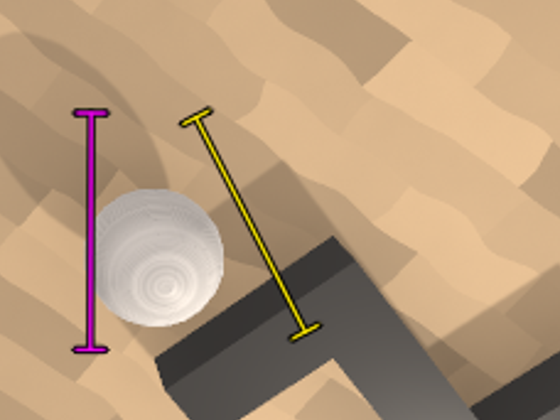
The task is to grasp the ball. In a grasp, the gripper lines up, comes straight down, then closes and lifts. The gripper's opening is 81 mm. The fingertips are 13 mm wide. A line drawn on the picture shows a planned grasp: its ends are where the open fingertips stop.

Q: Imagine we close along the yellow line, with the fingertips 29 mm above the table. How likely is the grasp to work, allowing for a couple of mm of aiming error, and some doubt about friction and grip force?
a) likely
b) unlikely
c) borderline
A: b
